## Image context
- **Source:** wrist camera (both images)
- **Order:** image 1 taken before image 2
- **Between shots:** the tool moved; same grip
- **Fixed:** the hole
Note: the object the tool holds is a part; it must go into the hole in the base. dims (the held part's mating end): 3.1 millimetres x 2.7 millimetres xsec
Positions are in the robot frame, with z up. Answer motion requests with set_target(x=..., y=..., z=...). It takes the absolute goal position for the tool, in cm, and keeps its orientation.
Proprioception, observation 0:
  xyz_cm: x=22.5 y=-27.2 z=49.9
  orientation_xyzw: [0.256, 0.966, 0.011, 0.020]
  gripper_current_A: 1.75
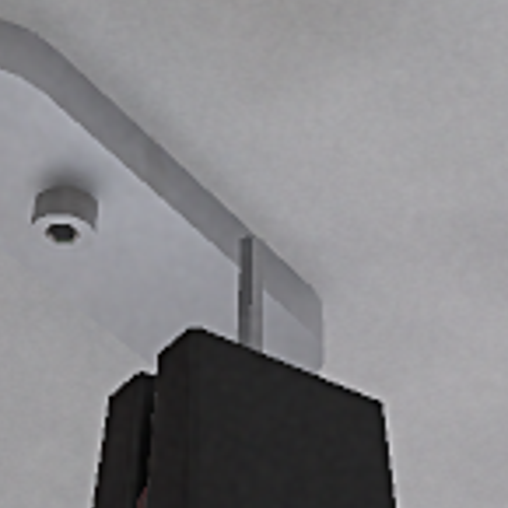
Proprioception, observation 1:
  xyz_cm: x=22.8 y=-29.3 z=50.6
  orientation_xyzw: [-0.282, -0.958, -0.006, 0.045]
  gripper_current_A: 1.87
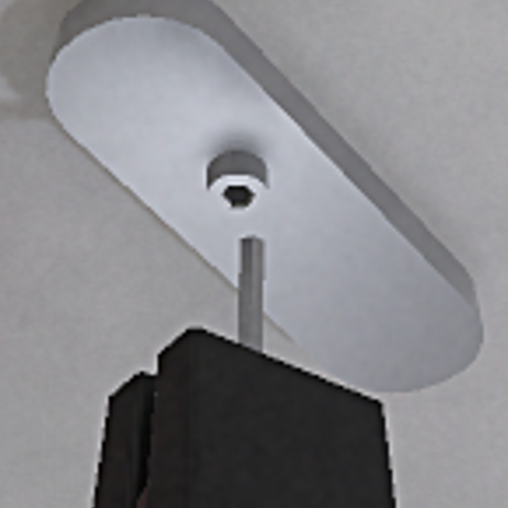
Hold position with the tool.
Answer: set_target(x=22.8, y=-29.3, z=50.6)
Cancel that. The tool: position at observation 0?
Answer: x=22.5 y=-27.2 z=49.9
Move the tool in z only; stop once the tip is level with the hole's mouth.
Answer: set_target(x=22.8, y=-29.3, z=49.7)
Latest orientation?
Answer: [-0.282, -0.958, -0.006, 0.045]
